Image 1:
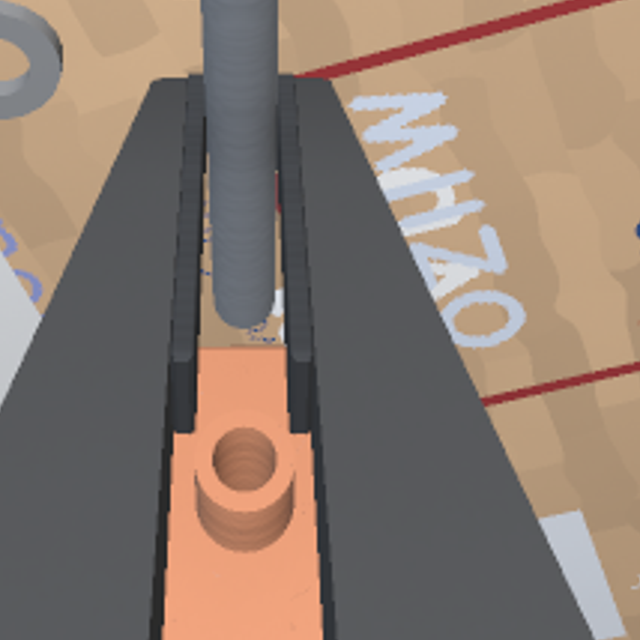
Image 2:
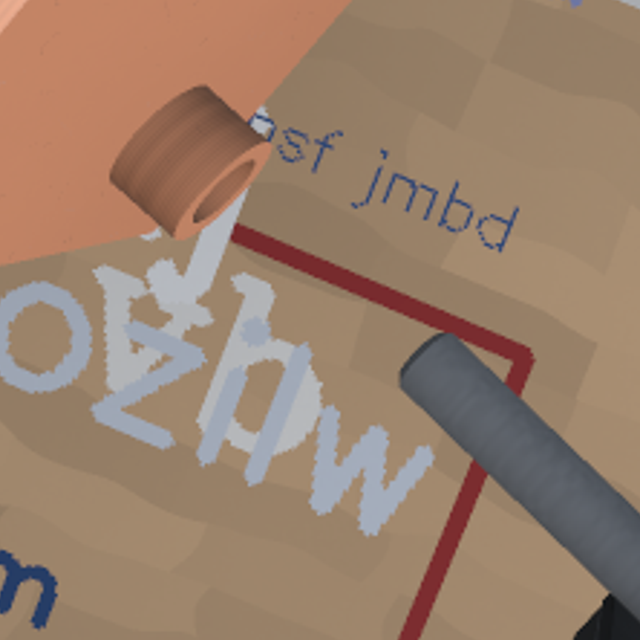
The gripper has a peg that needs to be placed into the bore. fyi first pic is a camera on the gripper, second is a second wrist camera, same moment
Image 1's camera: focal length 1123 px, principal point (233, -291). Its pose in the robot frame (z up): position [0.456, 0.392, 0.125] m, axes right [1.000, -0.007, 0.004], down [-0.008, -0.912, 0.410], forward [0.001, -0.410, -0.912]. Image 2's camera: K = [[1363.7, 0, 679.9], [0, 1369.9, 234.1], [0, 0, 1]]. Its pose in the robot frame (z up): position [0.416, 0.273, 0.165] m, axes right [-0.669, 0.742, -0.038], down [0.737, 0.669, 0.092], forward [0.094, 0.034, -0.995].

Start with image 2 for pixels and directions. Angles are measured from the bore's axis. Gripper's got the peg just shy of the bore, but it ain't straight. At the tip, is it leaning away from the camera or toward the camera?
Away

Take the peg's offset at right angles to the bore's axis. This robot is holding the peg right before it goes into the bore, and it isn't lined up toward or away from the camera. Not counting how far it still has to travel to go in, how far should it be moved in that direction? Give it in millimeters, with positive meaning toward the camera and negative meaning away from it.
+3.4 mm

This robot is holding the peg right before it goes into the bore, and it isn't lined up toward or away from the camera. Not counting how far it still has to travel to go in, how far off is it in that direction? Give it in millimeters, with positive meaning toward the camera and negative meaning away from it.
-3.4 mm

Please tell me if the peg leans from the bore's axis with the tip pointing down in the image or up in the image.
up
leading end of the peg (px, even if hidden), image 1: (244, 301)
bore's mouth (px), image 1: (244, 458)
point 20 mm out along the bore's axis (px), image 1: (244, 356)
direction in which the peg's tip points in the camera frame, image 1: [0.01, 0.84, 0.55]
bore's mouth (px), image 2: (224, 191)
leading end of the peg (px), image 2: (420, 354)
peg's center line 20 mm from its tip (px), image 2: (558, 488)
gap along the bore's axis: 25.4 mm
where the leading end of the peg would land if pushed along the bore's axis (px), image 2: (236, 189)
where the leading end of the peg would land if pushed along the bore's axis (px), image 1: (244, 432)
